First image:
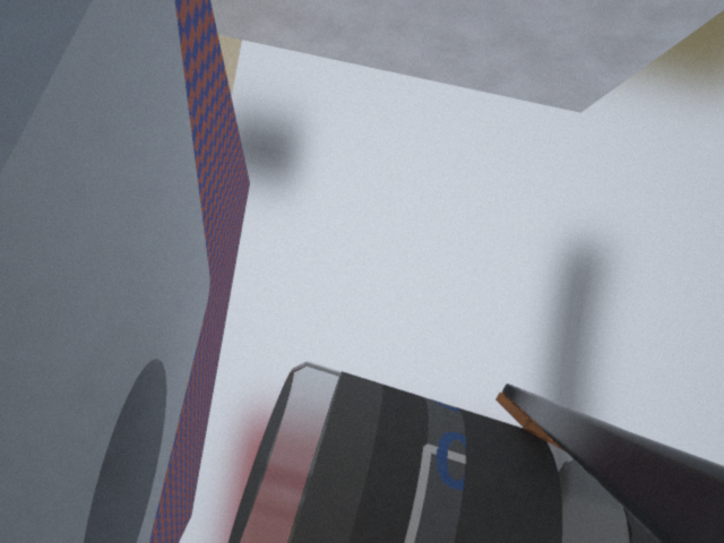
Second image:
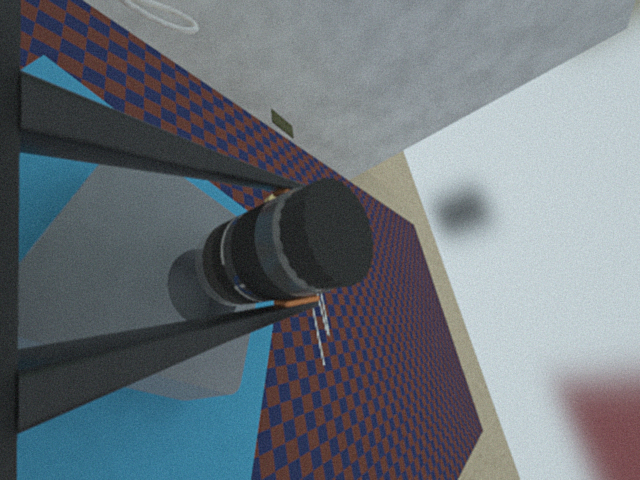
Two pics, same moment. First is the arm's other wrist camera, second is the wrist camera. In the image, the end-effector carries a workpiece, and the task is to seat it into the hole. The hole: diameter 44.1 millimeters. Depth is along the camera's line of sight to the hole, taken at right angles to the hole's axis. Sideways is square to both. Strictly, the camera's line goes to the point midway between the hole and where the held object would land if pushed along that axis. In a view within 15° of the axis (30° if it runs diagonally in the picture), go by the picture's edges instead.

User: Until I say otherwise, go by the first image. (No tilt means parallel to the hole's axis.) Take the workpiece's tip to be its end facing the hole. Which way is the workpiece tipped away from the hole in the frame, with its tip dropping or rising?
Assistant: rising
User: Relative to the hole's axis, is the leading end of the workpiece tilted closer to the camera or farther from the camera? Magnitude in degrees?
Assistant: Farther, 4°
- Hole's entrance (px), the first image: [131, 482]
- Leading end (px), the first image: [261, 466]
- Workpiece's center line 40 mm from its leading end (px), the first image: [467, 530]
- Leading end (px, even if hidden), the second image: [232, 264]
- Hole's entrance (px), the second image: [206, 286]
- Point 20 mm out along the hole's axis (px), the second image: [230, 275]
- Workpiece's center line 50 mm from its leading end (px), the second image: [299, 243]
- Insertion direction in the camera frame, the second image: [-0.78, 0.35, 0.52]
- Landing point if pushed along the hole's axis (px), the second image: [206, 277]
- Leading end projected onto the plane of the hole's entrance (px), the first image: [137, 452]
